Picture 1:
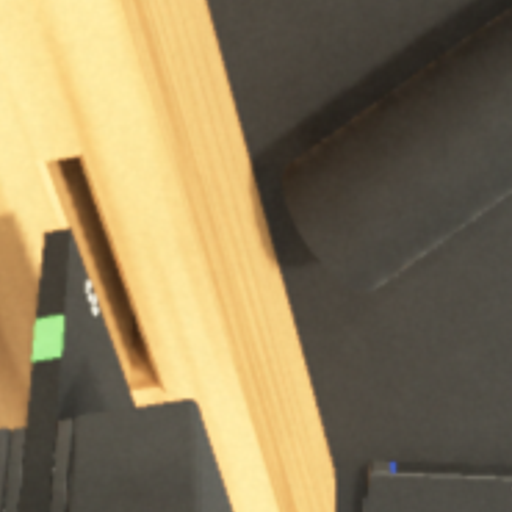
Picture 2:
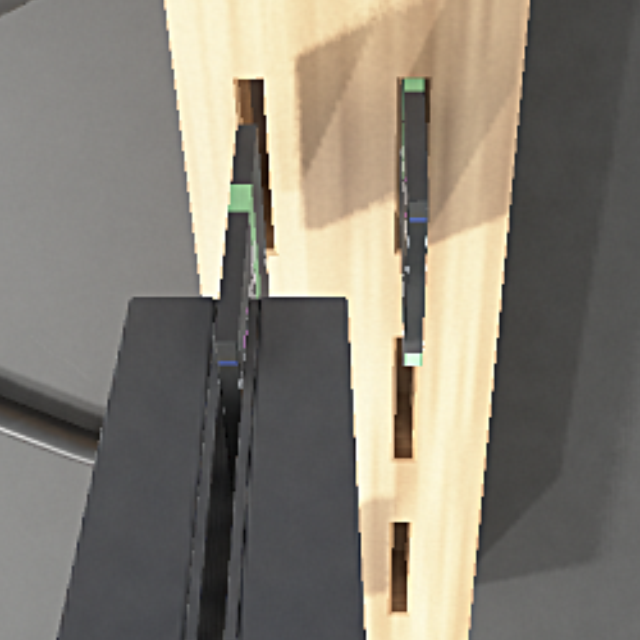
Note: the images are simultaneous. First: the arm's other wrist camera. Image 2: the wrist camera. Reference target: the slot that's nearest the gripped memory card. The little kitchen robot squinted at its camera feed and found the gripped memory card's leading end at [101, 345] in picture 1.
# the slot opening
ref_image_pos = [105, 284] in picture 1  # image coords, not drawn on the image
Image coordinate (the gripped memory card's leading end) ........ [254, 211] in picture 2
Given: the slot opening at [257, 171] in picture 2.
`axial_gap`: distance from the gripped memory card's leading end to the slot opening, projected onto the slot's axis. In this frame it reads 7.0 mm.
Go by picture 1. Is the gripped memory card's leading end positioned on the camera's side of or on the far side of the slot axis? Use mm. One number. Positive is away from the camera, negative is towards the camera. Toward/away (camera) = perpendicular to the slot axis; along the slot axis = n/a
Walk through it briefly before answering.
Picture 1: leading end at [101, 345], slot at [105, 284]
Picture 2: leading end at [254, 211], slot at [257, 171]
Let g be the gap along the axis, d the offset away from picture 1's camera, and s the offset to the right in picture 1
s ≈ 0.0 mm
In picture 1 it looks 4.7 mm out along the axis: 0.66 g + 0.75 d = 4.7
In picture 2 it looks 4.3 mm out along the axis: 0.63 g - 0.76 d - 0.16 s = 4.3
Solving: g = 7.0 mm, d = 0.1 mm
=> 0.1
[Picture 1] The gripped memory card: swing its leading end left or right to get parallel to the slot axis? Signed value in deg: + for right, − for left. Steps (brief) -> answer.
Leading end at [101, 345]
10 mm back along its center line: [96, 436]
If it were straight, that would be at [95, 436]
The difference has a component of 0.8 px right
At about 13.38 px/mm, that's 0.8 / 13.38 = 0.1 mm
Its back end leans asin(0.1 / 10) = 1° that way, so its leading end points left
=> 1
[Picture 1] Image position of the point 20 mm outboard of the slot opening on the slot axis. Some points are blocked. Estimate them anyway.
[92, 463]
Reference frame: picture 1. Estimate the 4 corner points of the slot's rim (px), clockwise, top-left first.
[44, 166], [78, 159], [159, 390], [128, 395]
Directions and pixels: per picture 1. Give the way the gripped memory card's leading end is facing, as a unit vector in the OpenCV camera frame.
[-0.01, -0.77, 0.64]
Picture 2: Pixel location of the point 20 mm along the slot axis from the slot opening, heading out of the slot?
[248, 293]
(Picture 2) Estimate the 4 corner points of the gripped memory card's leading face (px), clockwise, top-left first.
[236, 122], [257, 122], [269, 290], [251, 290]
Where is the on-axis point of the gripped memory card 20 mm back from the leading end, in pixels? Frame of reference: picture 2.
[243, 341]
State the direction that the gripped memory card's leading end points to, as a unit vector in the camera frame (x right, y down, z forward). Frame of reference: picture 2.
[0.00, -0.76, 0.65]
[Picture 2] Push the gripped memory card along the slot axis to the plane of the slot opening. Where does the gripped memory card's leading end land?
[257, 170]
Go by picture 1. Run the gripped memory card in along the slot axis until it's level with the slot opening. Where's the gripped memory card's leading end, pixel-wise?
[105, 285]
